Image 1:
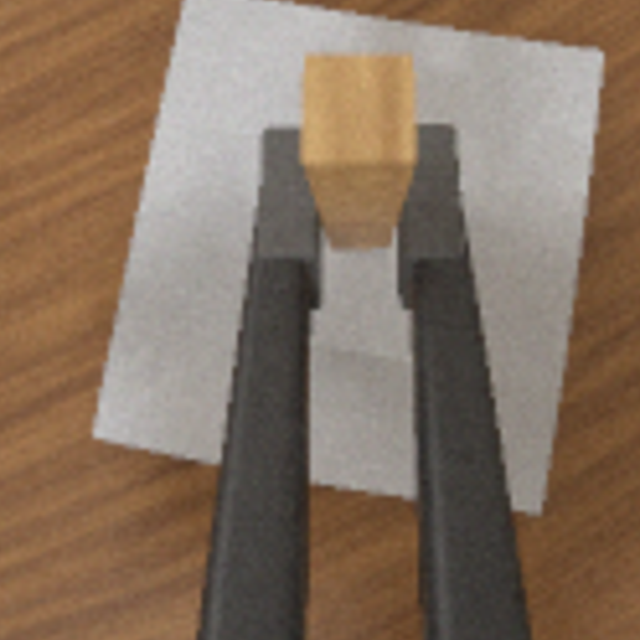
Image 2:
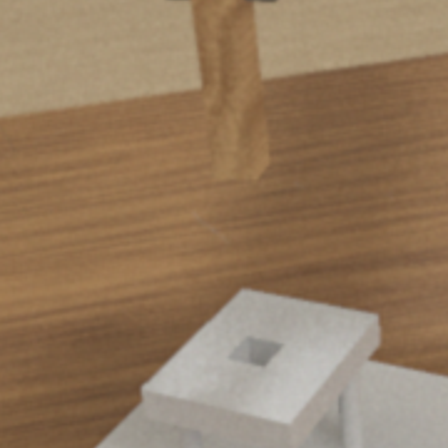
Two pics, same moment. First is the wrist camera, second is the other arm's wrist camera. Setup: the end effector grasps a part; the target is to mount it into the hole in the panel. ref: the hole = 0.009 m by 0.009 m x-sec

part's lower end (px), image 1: (359, 220)
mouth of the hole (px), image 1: (365, 231)
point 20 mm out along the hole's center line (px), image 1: (365, 220)
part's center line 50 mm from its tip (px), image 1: (359, 173)
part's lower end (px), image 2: (242, 170)
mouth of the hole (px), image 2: (255, 351)
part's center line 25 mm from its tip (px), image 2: (227, 40)
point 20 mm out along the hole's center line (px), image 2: (245, 266)
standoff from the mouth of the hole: 39.6 mm
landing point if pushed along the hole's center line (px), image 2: (262, 346)
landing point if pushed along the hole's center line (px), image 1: (360, 242)
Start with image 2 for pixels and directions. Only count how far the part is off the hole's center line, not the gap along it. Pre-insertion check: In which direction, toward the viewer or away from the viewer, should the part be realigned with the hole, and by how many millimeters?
Toward the viewer, 1.5 mm
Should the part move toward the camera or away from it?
toward
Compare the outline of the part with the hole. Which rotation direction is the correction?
Clockwise
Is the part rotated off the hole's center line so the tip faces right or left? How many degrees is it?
0 deg
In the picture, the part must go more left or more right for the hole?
More left
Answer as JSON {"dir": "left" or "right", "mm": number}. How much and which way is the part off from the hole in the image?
{"dir": "right", "mm": 1.6}
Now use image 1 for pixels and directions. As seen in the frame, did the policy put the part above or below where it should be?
Below
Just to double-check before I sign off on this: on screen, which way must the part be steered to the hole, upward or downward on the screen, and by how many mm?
Upward, 2.0 mm
